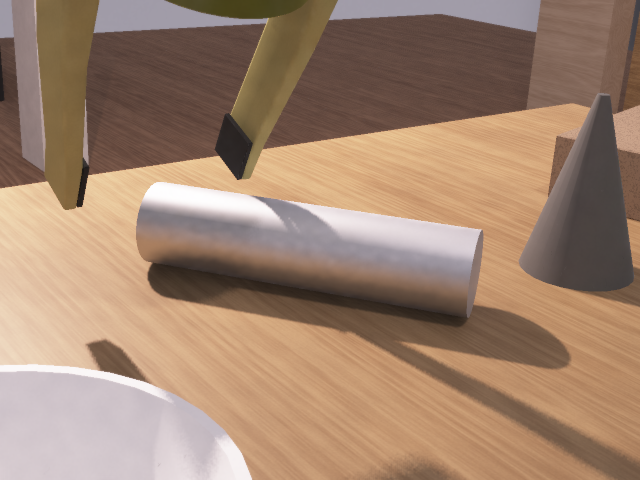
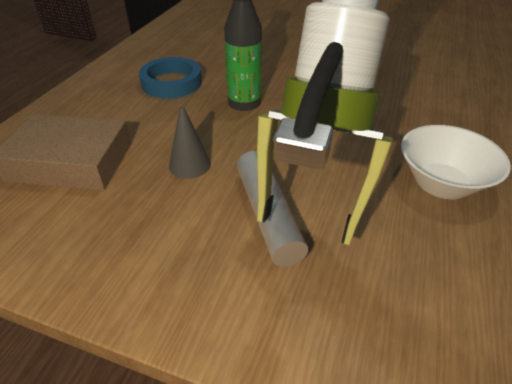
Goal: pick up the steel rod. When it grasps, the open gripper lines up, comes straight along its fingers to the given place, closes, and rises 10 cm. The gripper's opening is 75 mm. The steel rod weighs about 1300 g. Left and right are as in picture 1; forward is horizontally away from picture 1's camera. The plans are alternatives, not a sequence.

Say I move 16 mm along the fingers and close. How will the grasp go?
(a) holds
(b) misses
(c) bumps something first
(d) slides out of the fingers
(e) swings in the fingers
c

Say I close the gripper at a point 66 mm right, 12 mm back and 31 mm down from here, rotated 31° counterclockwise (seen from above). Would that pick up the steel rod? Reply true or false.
true

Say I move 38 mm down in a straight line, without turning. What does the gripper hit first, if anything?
The steel rod

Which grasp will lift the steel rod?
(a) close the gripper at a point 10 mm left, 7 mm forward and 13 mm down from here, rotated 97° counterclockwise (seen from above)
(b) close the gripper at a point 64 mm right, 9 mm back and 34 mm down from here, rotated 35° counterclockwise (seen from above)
(b)

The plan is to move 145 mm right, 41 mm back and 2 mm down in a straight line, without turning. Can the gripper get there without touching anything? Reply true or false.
true

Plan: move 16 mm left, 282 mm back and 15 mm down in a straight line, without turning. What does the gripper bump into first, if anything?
The bowl
